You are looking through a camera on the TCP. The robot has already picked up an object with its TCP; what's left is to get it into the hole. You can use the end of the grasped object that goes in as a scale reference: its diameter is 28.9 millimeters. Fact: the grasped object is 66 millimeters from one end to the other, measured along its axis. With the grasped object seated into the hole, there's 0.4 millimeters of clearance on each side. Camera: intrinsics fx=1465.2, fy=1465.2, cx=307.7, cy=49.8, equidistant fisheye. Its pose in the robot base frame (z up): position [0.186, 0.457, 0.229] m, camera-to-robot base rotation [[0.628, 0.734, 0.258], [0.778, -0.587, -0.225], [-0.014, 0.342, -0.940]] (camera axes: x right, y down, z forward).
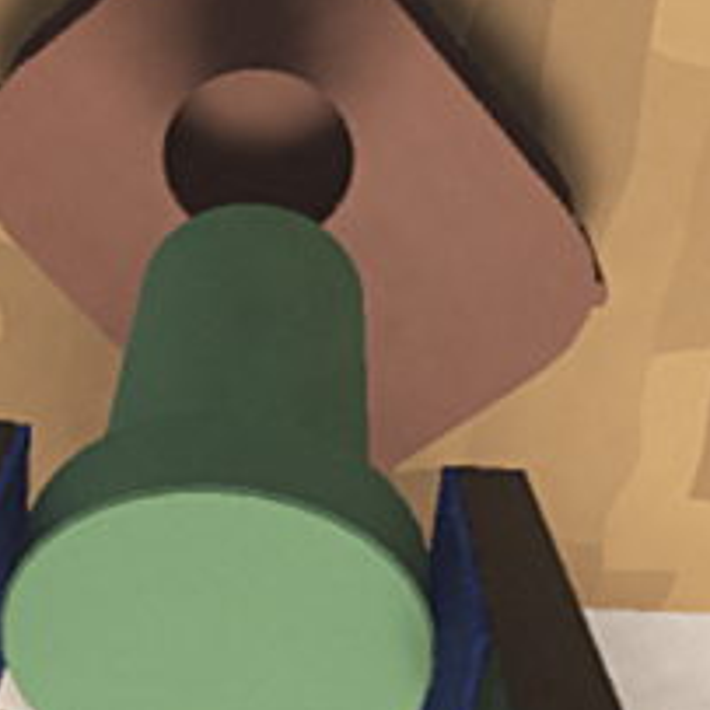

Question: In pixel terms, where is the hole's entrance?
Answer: (258, 160)
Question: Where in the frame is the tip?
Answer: (252, 304)
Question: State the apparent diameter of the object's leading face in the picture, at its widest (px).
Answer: 223 px
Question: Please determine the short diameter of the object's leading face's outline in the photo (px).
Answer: 192 px
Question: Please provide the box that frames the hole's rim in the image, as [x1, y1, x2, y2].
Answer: [162, 70, 354, 246]
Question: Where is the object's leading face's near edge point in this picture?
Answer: (262, 204)
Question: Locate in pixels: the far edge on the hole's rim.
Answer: (249, 245)
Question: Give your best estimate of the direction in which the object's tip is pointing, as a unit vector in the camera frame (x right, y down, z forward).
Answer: [0.02, -0.34, 0.94]
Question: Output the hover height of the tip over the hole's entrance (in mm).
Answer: 40 mm
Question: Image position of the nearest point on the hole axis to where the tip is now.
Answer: (244, 288)
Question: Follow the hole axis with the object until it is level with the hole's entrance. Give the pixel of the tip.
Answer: (264, 174)
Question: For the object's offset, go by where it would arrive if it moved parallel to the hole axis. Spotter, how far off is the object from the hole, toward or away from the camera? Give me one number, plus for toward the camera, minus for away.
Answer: -2 mm
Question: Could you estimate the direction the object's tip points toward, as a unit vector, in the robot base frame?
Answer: [0.01, 0.00, -1.00]
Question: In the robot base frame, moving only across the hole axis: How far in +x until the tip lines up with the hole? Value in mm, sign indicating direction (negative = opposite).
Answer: -2
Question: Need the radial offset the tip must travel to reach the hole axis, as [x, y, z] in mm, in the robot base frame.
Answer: [-2.5, 0.8, 0.0]
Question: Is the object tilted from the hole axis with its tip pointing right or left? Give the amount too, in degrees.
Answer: Right, 0.2 deg
